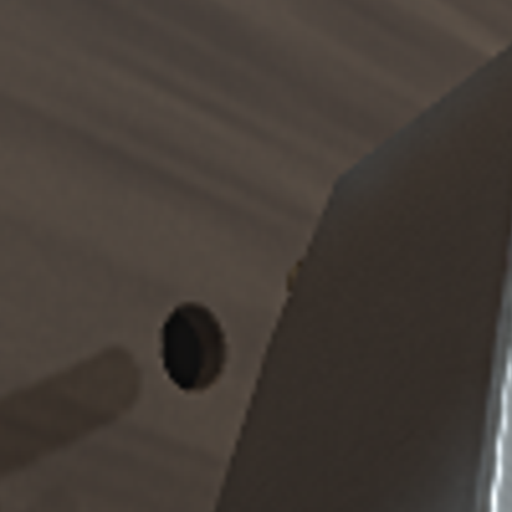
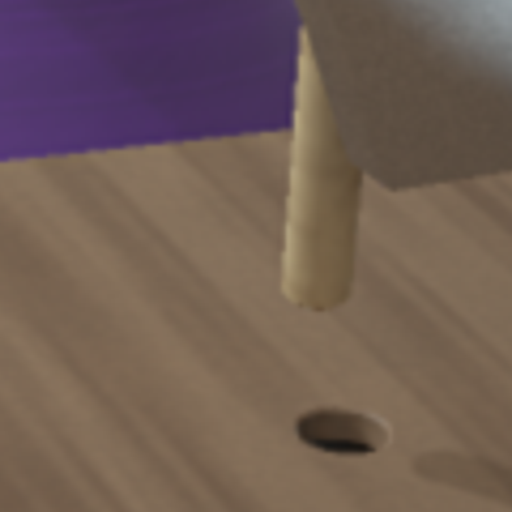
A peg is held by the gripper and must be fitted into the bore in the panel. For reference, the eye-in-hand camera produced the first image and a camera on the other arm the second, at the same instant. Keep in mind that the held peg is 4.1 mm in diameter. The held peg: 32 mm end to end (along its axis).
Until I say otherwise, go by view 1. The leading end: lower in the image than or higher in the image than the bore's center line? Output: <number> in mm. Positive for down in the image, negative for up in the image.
-2
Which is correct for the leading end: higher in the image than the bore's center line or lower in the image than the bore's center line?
higher
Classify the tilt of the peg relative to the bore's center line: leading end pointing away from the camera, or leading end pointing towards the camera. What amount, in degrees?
5.6° away
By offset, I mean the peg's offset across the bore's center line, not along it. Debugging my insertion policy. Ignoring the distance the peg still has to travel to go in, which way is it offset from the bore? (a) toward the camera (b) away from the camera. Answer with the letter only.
b
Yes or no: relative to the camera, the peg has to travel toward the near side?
Yes
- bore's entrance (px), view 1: [194, 348]
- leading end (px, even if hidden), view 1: [307, 292]
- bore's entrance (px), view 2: [343, 430]
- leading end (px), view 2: [316, 294]
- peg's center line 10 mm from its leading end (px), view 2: [328, 154]
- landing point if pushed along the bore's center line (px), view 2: [303, 432]
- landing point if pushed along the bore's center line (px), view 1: [204, 314]
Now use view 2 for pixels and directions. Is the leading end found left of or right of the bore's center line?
left
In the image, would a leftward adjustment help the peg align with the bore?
No
